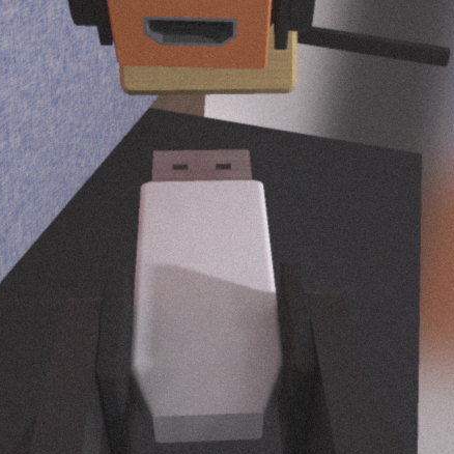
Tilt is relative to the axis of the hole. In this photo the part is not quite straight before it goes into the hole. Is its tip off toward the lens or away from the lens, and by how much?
Away from the lens, 15°
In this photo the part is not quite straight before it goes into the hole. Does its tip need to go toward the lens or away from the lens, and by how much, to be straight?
Toward the lens, 15°
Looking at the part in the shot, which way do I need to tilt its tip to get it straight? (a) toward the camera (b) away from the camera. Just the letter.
a
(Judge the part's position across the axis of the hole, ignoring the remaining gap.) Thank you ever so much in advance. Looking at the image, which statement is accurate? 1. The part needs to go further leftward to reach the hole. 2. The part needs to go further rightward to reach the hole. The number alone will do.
1
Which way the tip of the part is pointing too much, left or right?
It points too much to the left.
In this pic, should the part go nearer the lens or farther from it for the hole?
Farther
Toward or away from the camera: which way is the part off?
Toward the camera
